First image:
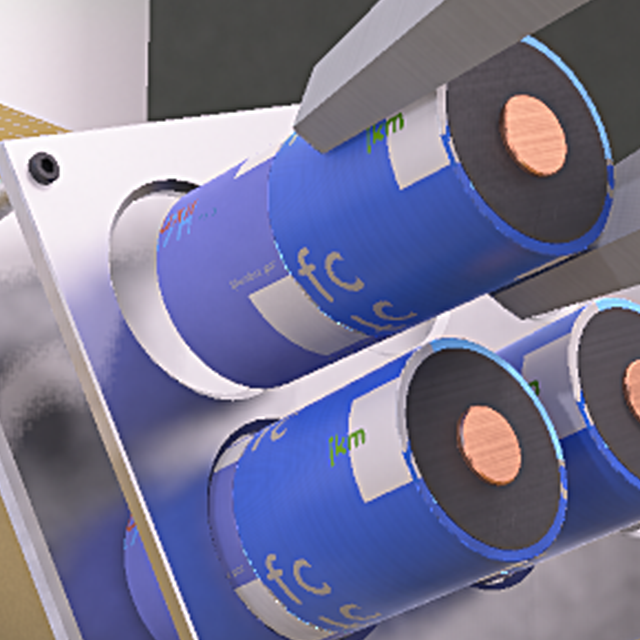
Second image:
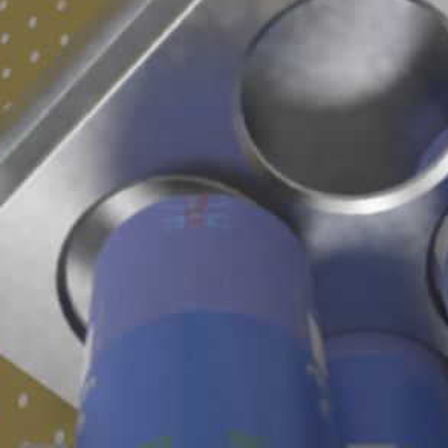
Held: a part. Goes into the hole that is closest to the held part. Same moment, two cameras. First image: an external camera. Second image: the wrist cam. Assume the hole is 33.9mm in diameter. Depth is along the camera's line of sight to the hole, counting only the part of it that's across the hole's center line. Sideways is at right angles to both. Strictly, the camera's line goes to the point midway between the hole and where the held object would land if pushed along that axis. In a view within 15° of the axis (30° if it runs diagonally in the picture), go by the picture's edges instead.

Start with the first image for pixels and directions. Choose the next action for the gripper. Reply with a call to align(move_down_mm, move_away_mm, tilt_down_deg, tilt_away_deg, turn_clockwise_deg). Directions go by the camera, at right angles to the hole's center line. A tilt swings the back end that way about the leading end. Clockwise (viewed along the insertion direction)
align(-2.8, -3.5, -3, 4, 0)
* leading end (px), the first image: (240, 286)
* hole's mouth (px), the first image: (203, 287)
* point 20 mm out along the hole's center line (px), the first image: (289, 235)
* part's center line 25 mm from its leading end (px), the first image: (349, 231)
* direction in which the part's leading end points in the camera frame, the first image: [-0.57, 0.31, 0.76]
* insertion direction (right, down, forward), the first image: [-0.59, 0.37, 0.72]
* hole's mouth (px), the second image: (174, 282)
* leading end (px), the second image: (201, 284)
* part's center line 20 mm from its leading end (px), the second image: (204, 376)
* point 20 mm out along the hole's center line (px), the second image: (172, 362)
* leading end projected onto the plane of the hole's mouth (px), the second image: (201, 272)
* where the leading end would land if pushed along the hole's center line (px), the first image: (226, 295)
